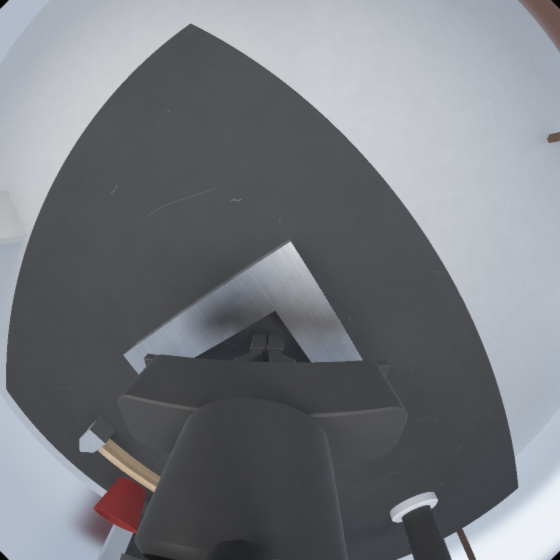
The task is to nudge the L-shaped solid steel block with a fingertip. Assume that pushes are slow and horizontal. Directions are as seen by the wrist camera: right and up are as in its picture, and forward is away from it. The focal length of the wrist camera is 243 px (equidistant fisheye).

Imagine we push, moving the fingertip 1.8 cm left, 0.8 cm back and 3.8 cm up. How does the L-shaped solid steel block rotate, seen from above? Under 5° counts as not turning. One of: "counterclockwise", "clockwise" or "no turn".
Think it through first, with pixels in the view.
The push goes from (268, 341) to (239, 286).
In the view, it goes mostly up.
The center of mass is at (266, 338).
The push's line passes through the center of mass.
Pushing up, through the center of mass, slides it with almost no turn.
Answer: no turn
